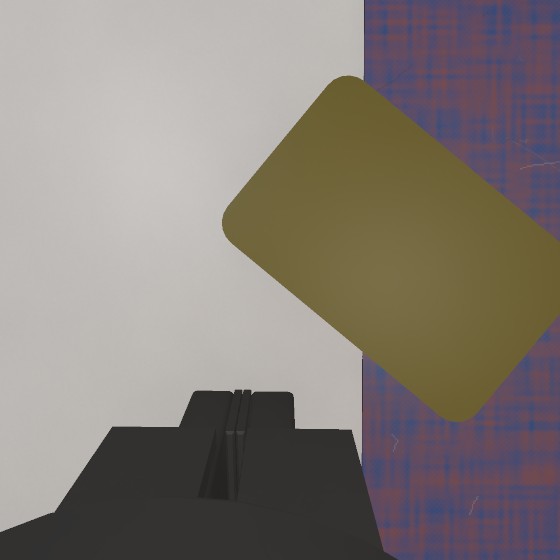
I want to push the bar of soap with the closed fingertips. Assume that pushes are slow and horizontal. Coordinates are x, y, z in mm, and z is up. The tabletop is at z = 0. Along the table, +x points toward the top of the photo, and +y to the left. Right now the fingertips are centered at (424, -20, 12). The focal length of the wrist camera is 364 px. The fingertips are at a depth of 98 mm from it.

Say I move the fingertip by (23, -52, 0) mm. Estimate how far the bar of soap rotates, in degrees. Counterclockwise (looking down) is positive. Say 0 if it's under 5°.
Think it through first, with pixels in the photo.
The push goes from (244, 427) to (438, 343).
In the photo, it goes mostly right.
The center of mass is at (388, 252).
The push's line passes below the center of mass.
Pushing right, below the center of mass, turns it counterclockwise.
Answer: 34
